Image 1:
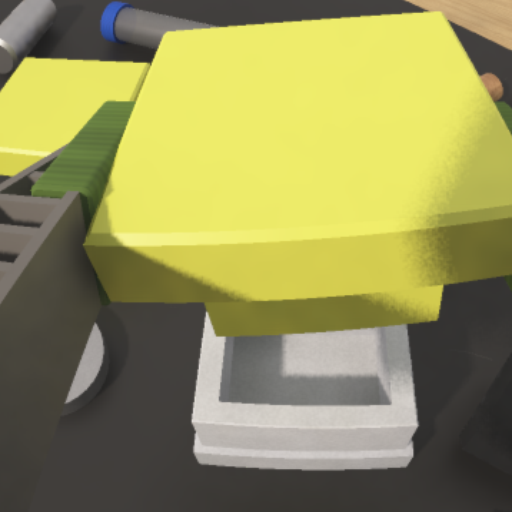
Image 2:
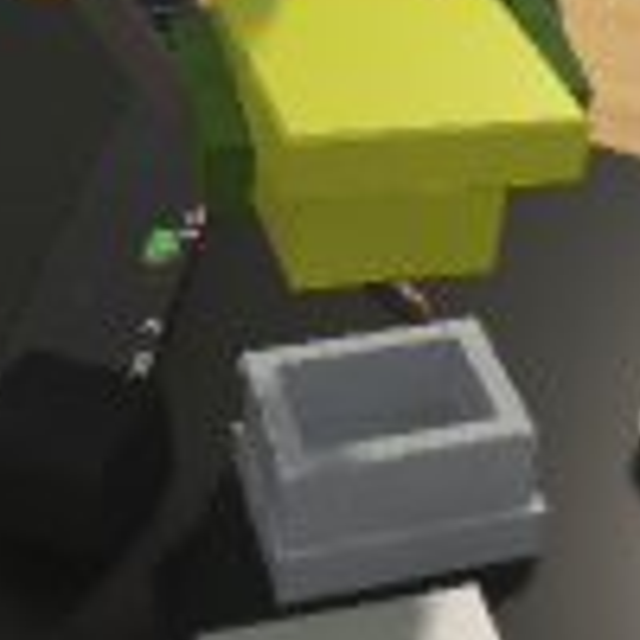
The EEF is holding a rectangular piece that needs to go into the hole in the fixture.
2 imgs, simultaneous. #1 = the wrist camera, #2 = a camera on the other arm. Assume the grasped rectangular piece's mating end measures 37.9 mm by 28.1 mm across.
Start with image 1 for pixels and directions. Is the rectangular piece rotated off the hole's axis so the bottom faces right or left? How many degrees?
Right, 6°

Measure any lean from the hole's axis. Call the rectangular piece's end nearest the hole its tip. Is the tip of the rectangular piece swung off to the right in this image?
Yes.

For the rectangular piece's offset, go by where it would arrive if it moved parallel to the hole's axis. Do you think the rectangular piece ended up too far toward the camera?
Yes

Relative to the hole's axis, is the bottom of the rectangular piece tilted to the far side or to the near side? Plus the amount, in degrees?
Near side, 3°

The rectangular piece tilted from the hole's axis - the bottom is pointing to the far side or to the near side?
Near side

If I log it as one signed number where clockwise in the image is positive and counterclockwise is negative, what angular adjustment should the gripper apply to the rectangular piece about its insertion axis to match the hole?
2°

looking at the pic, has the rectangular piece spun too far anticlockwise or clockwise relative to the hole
anticlockwise
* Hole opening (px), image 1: [305, 351]
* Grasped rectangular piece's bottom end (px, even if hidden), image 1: [322, 273]
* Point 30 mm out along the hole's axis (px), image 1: [309, 282]
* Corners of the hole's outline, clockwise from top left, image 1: [229, 299], [382, 302], [392, 404], [218, 401]
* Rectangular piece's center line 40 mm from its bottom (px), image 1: [307, 97]
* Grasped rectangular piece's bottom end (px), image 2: [370, 240]
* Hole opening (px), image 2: [384, 390]
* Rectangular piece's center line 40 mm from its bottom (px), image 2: [394, 50]
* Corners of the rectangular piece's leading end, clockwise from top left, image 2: [260, 209], [438, 195], [483, 272], [295, 289]
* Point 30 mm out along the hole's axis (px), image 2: [384, 262]
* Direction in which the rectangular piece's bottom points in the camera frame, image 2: [-0.13, 0.82, 0.55]
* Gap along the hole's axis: 0.0346 m
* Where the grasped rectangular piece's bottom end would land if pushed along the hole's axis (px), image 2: [371, 389]
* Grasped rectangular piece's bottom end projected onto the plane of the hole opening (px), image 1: [316, 355]

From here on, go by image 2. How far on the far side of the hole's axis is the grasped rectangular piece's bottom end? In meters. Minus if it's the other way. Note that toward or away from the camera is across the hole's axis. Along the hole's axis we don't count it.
0.0003
